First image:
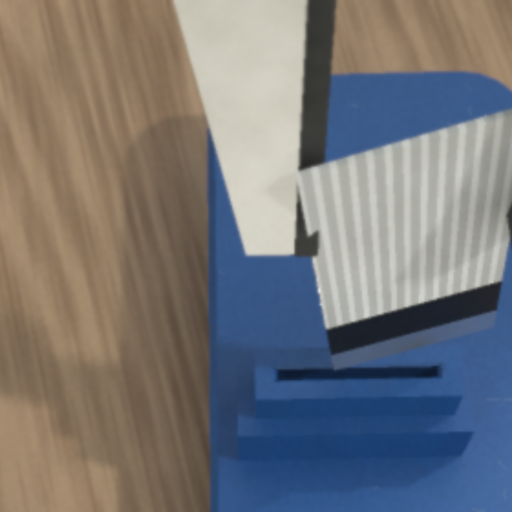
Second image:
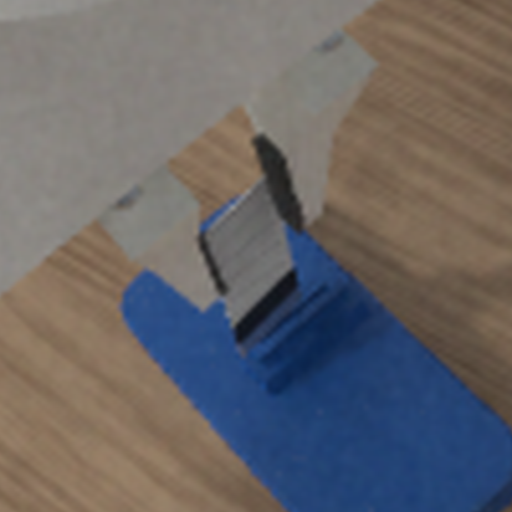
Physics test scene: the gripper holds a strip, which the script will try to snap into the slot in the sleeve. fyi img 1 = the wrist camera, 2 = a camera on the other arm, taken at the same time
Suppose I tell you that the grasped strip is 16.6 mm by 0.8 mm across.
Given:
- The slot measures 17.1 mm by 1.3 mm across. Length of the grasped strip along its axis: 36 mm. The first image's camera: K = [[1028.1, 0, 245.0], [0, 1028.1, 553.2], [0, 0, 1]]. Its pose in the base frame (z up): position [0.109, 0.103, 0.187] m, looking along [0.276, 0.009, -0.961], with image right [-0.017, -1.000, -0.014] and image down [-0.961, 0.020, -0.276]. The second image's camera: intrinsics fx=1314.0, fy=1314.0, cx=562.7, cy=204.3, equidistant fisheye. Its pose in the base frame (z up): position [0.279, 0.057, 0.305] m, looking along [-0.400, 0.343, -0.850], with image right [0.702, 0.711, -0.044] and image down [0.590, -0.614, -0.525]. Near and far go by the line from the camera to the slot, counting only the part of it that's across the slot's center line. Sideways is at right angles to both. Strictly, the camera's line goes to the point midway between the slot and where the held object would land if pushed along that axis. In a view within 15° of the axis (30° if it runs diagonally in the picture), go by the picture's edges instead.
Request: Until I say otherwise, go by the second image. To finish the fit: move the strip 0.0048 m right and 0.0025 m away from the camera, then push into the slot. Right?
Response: Not yet. Tilt the strip's tail end 6.9 deg left and 6.1 deg toward the camera, pivoting on its tip. Roll it 11.4 deg clockwise, as seen from its tail end. Then make that move, and guide it straight in.
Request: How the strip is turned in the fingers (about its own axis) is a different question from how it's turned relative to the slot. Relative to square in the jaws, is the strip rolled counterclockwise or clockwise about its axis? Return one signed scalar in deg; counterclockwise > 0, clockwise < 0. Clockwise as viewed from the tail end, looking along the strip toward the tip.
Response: 11.7
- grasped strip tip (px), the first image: [412, 345]
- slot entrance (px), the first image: [358, 371]
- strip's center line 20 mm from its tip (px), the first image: [412, 250]
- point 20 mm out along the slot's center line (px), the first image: [379, 269]
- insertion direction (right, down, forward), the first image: [0.01, 0.28, 0.96]
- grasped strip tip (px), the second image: [271, 326]
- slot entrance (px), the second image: [293, 312]
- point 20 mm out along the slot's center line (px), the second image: [268, 261]
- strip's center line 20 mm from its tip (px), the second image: [253, 260]
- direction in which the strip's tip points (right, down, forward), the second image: [-0.01, 0.65, 0.76]
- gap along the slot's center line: 0.0034 m
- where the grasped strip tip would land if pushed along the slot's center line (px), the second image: [276, 334]
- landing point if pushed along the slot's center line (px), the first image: [407, 360]
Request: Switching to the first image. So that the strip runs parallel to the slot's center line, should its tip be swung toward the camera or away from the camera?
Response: toward
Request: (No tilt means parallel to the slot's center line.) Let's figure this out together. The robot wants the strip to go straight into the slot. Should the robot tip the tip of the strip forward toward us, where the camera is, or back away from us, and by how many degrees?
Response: Forward toward us, 6.2 degrees.
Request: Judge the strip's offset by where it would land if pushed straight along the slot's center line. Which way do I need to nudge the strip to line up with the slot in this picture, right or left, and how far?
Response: Left, 4.8 mm
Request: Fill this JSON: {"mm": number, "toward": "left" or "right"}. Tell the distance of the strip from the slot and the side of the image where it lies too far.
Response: {"mm": 4.8, "toward": "right"}
